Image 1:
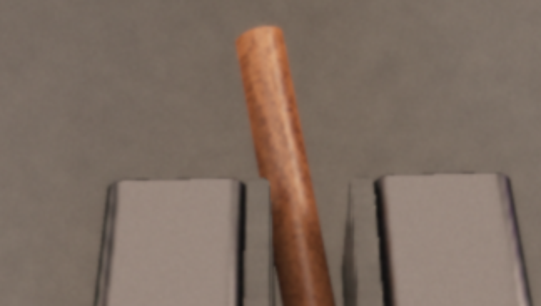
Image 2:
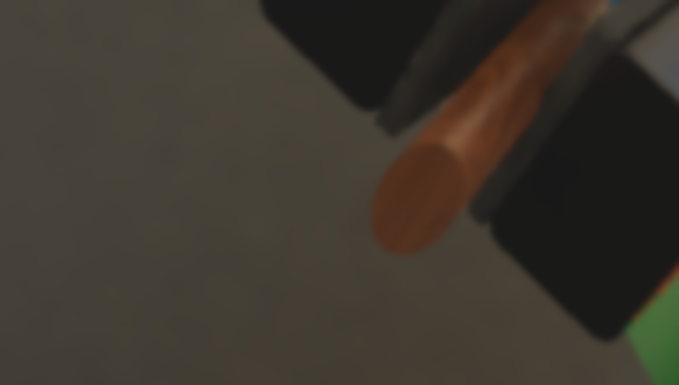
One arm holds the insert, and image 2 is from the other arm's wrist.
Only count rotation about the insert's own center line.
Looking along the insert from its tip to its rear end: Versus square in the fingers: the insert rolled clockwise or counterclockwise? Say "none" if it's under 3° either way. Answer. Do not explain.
counterclockwise

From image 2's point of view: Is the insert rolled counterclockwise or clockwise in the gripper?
counterclockwise

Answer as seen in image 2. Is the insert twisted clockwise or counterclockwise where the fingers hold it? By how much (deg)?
counterclockwise, 7°

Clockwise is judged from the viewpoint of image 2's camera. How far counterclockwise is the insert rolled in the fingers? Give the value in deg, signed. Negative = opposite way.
7
